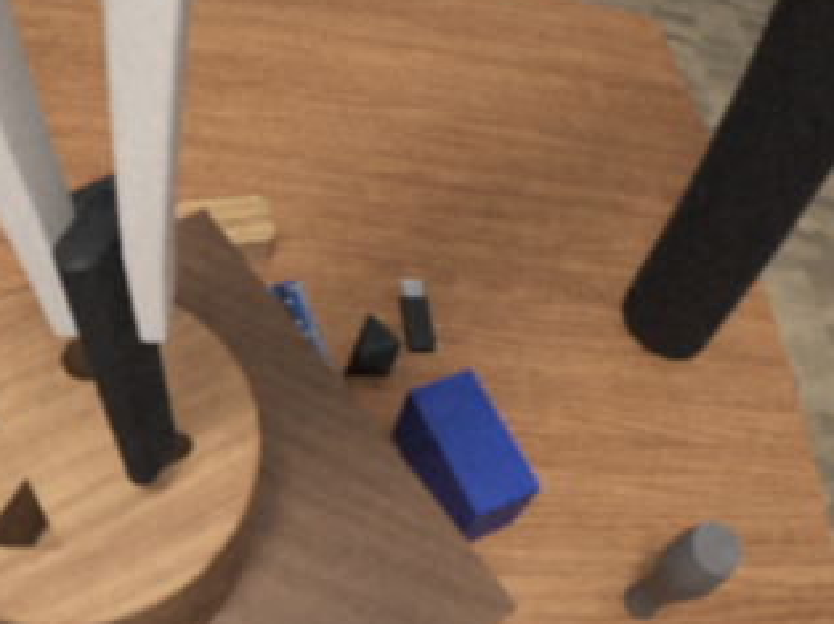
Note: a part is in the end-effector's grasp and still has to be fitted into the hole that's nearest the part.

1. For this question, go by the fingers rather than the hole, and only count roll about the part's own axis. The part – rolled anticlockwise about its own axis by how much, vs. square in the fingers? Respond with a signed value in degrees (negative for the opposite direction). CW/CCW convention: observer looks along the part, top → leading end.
-19
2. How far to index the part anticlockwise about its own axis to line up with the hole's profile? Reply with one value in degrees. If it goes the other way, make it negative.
-35
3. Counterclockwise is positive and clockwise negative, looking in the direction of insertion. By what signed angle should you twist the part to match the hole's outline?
-35°
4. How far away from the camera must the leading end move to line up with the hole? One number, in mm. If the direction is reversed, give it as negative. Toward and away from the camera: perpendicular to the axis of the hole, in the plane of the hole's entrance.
6
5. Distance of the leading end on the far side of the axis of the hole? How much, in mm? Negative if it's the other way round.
-6
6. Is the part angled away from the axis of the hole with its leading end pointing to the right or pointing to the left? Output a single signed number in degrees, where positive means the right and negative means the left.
3
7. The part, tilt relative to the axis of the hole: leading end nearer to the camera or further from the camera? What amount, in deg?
further, 1 deg
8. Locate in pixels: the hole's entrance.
(160, 454)
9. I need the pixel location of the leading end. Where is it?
(152, 456)
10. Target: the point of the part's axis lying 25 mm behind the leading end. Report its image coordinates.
(139, 410)
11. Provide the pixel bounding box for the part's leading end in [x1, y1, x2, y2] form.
[132, 429, 172, 483]
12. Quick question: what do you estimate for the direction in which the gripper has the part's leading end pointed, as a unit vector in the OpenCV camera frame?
[-0.02, 0.58, 0.82]
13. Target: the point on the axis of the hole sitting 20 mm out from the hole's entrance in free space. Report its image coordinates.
(155, 418)
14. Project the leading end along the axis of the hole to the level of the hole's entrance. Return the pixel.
(155, 475)
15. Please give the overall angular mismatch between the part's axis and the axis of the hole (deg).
3 deg
